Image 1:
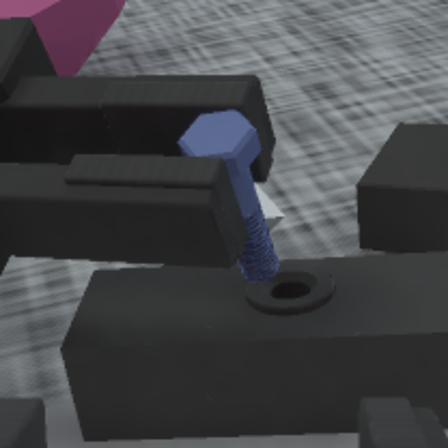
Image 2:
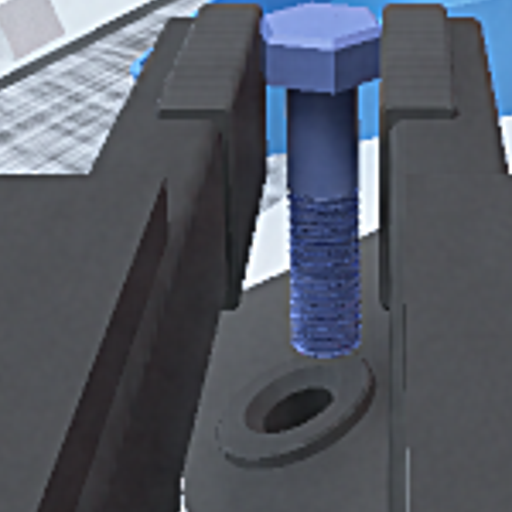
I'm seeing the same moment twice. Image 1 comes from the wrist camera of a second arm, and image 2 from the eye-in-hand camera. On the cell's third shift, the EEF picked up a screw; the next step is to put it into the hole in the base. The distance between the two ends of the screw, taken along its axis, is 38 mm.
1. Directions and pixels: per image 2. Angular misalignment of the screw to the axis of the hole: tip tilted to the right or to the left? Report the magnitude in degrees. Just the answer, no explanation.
Left, 19 degrees

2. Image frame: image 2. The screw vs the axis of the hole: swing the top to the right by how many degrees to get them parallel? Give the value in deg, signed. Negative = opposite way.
-19

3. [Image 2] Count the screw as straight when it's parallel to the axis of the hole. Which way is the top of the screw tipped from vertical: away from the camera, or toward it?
toward

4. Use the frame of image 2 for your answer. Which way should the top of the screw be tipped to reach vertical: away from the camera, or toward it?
away

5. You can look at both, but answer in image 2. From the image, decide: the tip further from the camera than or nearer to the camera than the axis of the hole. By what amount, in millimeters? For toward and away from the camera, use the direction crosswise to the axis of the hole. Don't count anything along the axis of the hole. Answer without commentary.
Nearer, 5 mm

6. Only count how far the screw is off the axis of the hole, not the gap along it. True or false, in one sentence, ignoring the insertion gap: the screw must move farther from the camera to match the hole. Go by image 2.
True, it must move farther from the camera.

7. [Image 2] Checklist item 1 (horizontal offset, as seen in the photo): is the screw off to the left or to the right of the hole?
Right

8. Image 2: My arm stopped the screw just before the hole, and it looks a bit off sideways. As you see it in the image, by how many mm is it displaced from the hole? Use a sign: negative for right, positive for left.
-6 mm
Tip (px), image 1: (260, 269)
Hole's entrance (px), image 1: (289, 284)
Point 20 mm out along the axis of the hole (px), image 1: (280, 199)
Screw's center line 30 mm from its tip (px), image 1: (225, 163)
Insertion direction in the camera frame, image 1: [0.10, 0.82, 0.56]
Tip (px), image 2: (326, 340)
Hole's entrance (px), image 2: (292, 399)
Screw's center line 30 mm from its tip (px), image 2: (322, 88)
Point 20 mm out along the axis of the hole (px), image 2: (227, 252)
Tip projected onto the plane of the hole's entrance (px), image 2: (350, 396)
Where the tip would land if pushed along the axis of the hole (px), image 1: (264, 301)
